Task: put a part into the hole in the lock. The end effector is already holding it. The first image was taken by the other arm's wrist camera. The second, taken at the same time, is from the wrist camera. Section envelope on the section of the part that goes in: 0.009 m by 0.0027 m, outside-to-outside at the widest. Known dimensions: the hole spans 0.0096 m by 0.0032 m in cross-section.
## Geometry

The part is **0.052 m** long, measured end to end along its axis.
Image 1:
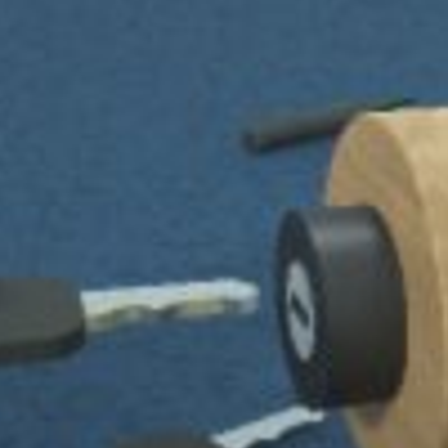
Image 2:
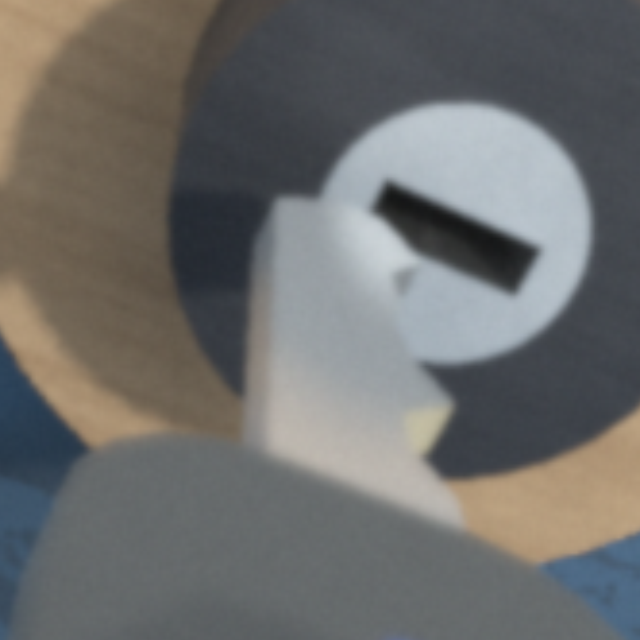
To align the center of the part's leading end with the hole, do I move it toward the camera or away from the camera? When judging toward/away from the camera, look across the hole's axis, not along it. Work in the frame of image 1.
toward
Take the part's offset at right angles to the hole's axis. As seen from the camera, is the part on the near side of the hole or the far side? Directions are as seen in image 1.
far
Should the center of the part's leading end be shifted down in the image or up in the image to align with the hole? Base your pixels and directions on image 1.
down
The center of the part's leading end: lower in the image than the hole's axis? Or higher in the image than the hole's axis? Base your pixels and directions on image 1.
higher
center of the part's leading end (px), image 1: (256, 296)
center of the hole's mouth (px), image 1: (300, 311)
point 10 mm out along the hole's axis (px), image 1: (236, 317)
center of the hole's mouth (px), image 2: (452, 238)
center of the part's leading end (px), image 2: (347, 232)
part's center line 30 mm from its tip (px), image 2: (358, 574)
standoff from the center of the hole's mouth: 5.4 mm
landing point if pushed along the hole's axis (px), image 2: (346, 188)
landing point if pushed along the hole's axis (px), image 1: (289, 293)
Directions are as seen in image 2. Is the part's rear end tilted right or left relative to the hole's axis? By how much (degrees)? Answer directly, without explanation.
0°
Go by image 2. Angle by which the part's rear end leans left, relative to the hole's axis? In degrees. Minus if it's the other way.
0
